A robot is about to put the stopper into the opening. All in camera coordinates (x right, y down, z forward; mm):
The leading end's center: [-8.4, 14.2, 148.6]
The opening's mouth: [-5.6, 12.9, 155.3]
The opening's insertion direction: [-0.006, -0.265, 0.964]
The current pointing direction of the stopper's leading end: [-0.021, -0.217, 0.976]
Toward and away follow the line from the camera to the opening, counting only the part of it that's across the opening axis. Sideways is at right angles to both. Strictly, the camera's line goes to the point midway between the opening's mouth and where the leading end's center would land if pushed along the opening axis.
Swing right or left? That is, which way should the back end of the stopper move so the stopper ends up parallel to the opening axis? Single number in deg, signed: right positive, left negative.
-1
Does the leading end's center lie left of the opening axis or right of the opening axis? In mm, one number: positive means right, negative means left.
-2.9
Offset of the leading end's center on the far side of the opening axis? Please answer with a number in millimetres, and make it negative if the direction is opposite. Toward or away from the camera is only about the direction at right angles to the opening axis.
-0.2
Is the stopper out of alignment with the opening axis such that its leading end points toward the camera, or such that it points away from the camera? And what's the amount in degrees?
Away, 3°
